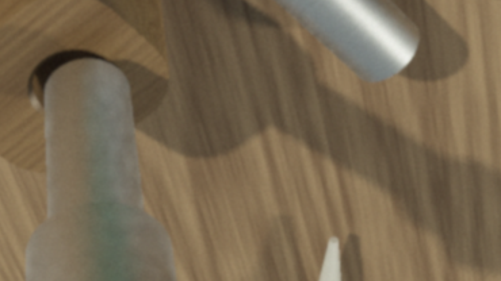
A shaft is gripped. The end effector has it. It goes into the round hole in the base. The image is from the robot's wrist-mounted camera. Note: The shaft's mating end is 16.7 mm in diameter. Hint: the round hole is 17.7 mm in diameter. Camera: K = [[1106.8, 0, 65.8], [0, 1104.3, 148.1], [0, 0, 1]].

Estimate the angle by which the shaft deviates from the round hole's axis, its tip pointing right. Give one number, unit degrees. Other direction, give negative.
-2

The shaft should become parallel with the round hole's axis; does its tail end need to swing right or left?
left
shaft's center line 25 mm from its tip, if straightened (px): (88, 173)
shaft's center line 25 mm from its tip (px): (92, 173)
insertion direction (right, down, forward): [0.00, -0.65, 0.76]
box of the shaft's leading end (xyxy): [51, 60, 122, 117]

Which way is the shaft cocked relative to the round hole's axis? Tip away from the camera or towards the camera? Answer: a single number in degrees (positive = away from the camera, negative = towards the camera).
0
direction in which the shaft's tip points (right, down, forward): [-0.03, -0.65, 0.76]
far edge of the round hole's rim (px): (77, 122)
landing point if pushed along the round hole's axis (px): (86, 75)
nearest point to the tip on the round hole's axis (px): (76, 103)
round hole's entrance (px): (76, 88)
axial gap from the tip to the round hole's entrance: 4.7 mm

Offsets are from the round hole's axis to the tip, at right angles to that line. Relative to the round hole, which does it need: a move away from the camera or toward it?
away

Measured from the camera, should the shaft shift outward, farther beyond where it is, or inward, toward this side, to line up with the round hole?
Outward

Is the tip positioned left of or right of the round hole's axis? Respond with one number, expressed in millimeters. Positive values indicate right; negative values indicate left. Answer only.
2.1
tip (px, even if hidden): (86, 89)
